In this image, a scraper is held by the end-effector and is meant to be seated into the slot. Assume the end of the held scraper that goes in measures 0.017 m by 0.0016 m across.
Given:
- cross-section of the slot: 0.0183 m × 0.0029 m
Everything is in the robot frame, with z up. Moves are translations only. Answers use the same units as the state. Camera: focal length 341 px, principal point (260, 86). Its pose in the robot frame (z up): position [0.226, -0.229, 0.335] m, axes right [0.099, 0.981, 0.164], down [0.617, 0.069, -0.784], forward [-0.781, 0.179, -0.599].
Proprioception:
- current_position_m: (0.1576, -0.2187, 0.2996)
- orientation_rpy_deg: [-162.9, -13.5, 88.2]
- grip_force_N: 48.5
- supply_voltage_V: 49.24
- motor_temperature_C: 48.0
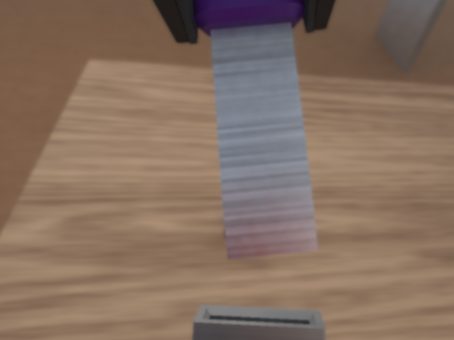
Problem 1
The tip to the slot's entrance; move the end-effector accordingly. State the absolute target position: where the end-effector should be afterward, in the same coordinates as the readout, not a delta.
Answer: (0.1649, -0.2206, 0.2919)
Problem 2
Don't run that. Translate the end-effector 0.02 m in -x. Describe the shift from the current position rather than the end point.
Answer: (-0.0200, 0.0000, 0.0000)
